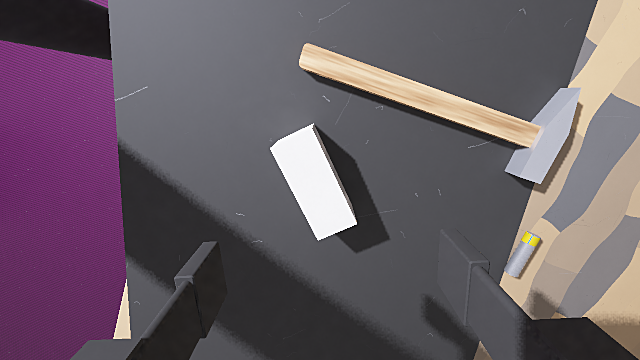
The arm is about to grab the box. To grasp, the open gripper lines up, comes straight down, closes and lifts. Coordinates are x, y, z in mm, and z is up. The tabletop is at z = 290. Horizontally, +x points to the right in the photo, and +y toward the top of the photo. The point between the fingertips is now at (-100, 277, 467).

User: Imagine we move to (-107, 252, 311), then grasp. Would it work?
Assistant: Yes.

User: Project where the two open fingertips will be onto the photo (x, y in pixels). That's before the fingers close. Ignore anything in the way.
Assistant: (271, 199) and (365, 194)
